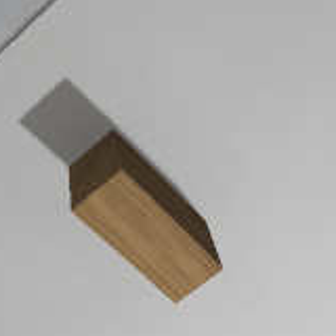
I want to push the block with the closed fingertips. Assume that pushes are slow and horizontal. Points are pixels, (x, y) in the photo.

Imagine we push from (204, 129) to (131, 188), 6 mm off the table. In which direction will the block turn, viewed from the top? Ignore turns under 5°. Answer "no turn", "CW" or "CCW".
CCW
